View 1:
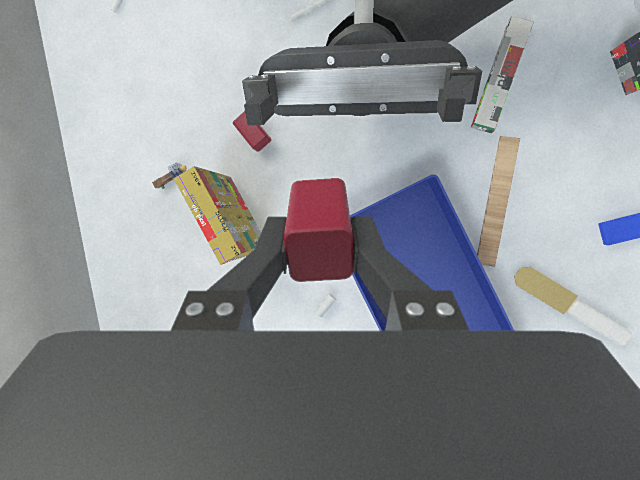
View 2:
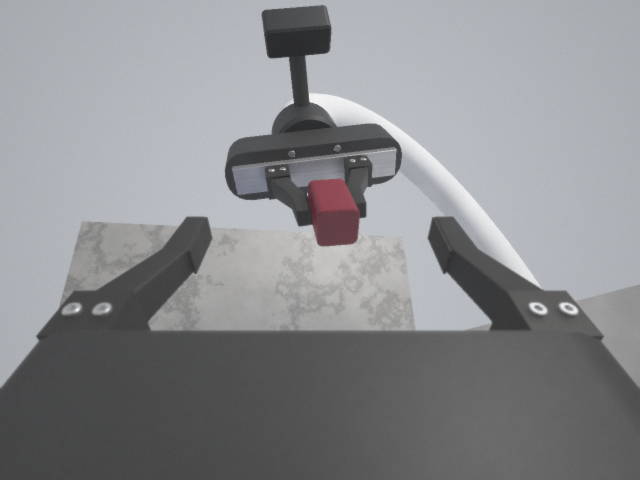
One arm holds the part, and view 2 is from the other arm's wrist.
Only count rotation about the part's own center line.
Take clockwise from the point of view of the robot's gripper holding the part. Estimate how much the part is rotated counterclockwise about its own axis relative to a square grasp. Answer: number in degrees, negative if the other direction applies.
4
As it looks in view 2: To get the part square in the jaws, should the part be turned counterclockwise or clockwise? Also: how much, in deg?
Counterclockwise, 4 degrees
